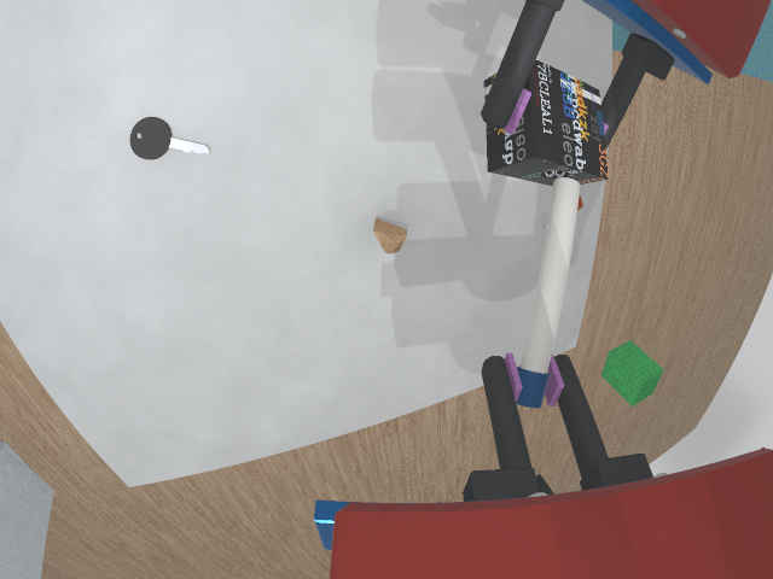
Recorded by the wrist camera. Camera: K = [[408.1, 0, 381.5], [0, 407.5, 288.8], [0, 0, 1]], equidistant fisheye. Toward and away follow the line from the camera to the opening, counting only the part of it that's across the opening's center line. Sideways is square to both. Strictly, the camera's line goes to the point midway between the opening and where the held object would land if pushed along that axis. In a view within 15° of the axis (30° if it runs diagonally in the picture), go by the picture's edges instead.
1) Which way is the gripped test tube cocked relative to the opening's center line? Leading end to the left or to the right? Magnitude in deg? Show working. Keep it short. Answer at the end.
Leading end at [567, 182]
50 mm back along its center line: [545, 319]
If it were straight, that would be at [566, 321]
The difference has a component of 21.4 px to the left
At about 2.77 px/mm, that's 21.4 / 2.77 = 7.7 mm
Its back end leans asin(7.7 / 50) = 9° that way, so its leading end points to the right
=> 9° right
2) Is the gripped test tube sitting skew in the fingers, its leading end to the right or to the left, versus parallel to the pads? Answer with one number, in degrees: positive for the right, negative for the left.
11
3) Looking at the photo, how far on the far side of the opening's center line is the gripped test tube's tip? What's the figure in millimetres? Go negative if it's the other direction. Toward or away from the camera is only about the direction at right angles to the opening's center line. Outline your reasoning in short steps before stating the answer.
Leading end at [567, 182], opening at [555, 174]
Gap along the axis ≈ 3.6 mm
Pushed straight in, it lands at [566, 172]
Its miss has a component of 1.9 px nearer to the camera
Scale that way ≈ 0.69 px/mm
Offset = 1.9 / 0.69 = 2.8 mm
=> -2.8
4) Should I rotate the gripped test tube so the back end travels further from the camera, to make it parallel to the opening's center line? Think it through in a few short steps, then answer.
If it were straight, the gripped test tube would be seen about 76° from end-on
It's seen about 70° from end-on
Its back end leans 76 - 70 = 6° nearer to the camera, so its leading end points further from the camera
=> Yes
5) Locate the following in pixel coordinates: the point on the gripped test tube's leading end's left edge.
[555, 180]
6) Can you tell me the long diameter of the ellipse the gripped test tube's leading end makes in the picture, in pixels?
24
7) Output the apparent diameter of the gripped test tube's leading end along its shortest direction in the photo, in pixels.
8
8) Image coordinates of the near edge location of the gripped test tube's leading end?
[567, 177]
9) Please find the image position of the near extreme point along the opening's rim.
[554, 170]
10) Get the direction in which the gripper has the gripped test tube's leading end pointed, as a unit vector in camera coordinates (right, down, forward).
[0.21, -0.98, 0.00]
